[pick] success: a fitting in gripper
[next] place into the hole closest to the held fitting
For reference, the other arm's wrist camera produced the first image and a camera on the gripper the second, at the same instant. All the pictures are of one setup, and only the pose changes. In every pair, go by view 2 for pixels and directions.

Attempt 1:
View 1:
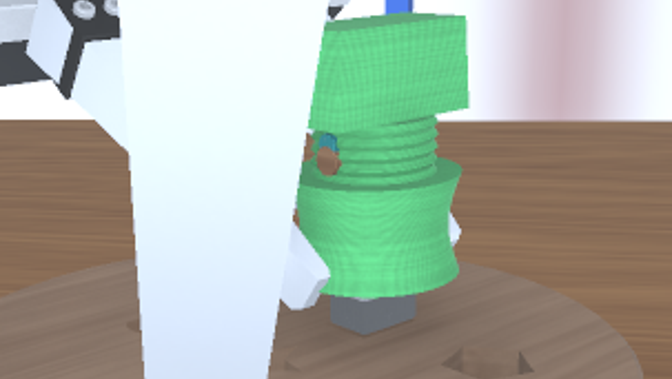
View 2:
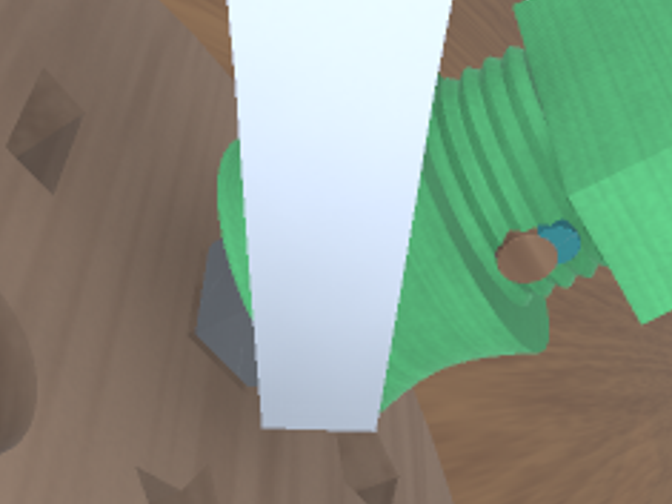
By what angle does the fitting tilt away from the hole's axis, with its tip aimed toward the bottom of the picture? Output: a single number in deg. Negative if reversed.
0
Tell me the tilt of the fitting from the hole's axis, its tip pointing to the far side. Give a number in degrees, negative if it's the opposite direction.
0
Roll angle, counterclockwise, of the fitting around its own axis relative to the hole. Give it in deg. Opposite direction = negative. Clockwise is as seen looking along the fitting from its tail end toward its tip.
0
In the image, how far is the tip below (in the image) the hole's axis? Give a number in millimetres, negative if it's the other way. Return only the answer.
0
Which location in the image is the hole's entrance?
(226, 316)

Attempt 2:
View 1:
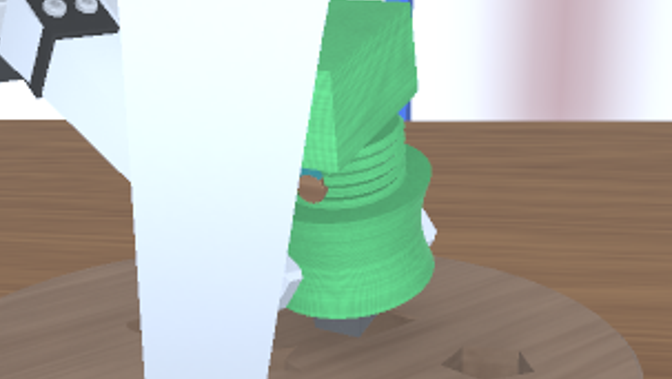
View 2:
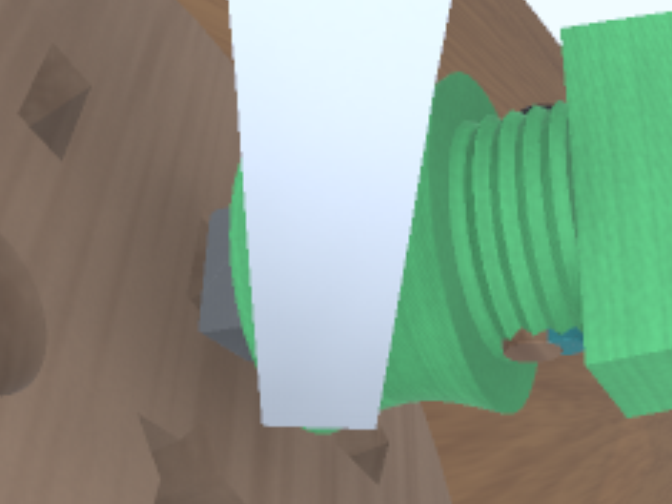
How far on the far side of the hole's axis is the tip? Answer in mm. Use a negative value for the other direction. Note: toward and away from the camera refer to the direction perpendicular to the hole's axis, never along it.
-5
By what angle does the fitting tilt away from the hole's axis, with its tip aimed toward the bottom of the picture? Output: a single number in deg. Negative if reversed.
-14
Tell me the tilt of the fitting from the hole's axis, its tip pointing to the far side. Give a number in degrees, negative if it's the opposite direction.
6
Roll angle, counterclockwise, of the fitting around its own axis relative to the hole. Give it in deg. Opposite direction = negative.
21
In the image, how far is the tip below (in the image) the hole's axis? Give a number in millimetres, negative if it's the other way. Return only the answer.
1
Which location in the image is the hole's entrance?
(224, 281)

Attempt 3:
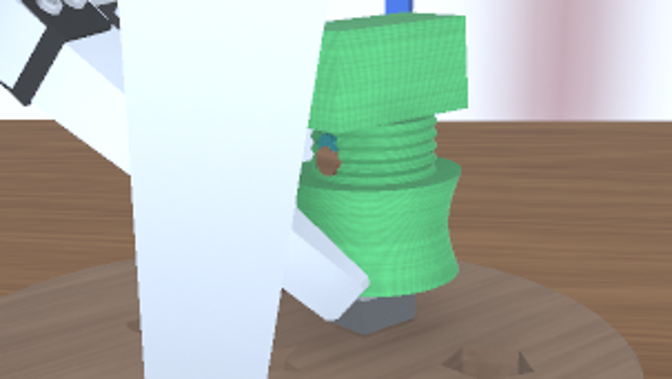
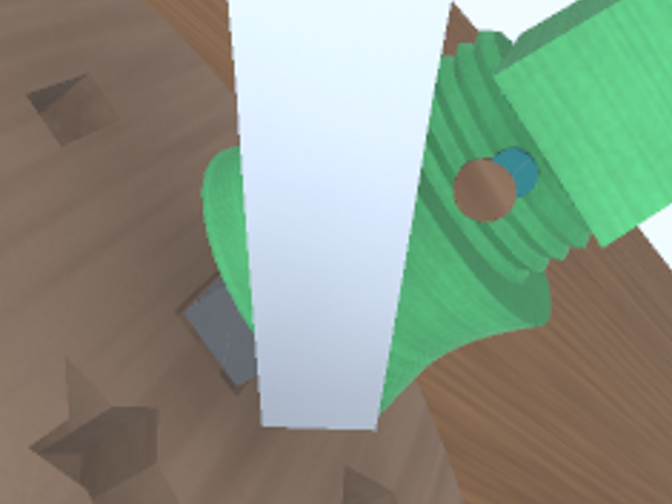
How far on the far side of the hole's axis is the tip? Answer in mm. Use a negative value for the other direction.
0
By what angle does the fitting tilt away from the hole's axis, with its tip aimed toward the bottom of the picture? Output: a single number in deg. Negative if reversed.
0
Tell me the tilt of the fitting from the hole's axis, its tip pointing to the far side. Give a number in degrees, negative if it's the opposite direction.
0
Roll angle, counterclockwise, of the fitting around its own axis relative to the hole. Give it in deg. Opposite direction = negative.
0
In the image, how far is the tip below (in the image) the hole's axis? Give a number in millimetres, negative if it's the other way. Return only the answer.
0
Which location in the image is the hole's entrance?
(230, 326)
